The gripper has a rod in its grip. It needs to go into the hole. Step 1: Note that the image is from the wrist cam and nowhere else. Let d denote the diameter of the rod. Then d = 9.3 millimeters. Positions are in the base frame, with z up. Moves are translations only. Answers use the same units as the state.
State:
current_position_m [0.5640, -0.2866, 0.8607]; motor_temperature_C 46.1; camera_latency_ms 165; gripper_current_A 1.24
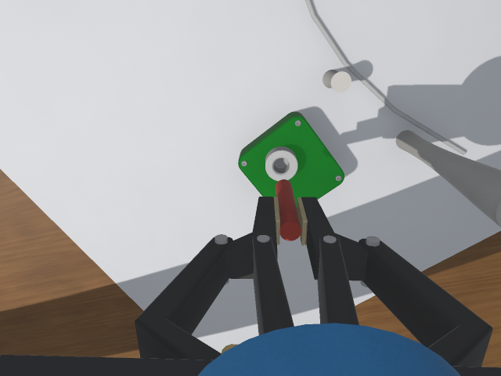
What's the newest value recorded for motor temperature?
46.1 C
